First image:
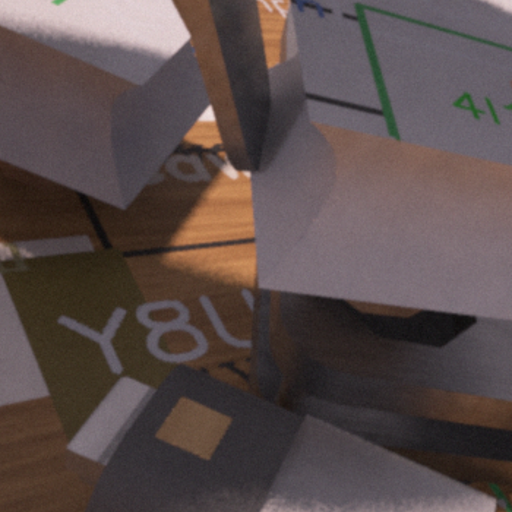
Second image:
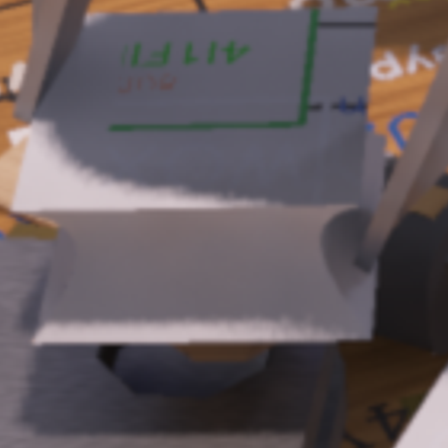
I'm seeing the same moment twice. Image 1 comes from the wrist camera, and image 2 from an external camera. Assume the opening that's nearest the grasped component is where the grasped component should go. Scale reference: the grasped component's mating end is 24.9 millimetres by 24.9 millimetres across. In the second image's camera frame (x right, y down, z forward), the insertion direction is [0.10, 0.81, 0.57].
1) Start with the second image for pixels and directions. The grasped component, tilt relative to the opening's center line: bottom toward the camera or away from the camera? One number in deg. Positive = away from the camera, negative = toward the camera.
0
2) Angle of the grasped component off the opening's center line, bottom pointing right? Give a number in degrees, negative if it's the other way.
0
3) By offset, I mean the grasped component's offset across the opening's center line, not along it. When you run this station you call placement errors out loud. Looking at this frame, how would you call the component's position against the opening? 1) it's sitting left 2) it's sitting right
2
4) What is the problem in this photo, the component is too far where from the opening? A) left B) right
B
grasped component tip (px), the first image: x=375, y=272
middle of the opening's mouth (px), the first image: x=403, y=285
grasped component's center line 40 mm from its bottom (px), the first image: x=467, y=62
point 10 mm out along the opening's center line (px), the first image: x=423, y=243
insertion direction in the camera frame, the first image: [-0.37, 0.64, 0.67]
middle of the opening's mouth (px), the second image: x=188, y=338
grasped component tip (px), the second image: x=227, y=319
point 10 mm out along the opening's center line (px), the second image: x=181, y=288
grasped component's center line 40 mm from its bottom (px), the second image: x=201, y=110
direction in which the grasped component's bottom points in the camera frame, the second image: [0.09, 0.81, 0.58]
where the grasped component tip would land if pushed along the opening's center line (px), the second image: x=228, y=333
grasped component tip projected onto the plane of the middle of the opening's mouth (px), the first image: x=370, y=284
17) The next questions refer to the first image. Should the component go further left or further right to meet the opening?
right
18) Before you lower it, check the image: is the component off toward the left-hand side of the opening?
Yes
